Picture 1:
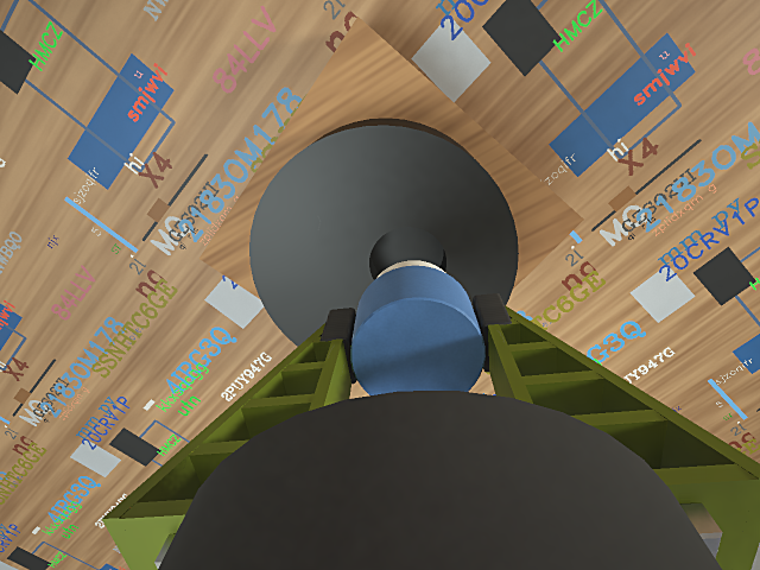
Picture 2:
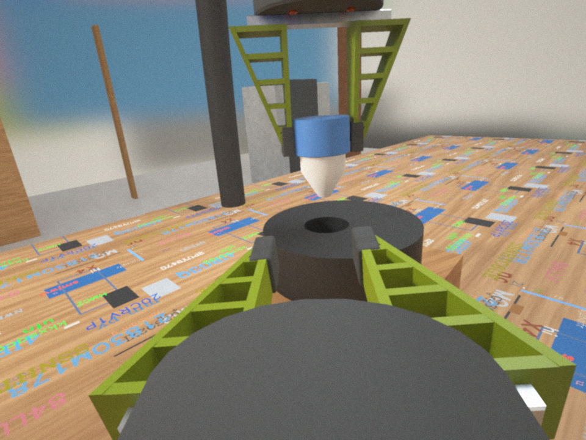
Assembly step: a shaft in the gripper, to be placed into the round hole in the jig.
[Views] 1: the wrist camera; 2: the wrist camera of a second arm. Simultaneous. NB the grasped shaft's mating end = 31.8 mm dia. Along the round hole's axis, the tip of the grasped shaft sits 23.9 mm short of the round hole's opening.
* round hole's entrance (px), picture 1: (407, 264)
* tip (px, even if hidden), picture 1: (411, 280)
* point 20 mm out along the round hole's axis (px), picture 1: (408, 282)
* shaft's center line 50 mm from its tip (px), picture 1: (416, 349)
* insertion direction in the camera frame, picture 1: [0.03, -0.42, 0.91]
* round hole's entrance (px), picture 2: (326, 224)
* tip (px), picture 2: (324, 195)
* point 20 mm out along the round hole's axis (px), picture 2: (325, 199)
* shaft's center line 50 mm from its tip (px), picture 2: (321, 125)
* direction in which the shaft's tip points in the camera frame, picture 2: [0.08, 0.94, 0.35]
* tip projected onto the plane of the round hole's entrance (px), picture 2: (325, 225)
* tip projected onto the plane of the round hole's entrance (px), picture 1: (409, 258)
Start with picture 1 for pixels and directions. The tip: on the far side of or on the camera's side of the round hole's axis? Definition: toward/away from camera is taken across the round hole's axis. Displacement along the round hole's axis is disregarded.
camera's side
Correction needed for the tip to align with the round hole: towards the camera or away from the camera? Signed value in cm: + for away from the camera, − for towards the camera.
0.3
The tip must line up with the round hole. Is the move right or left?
left
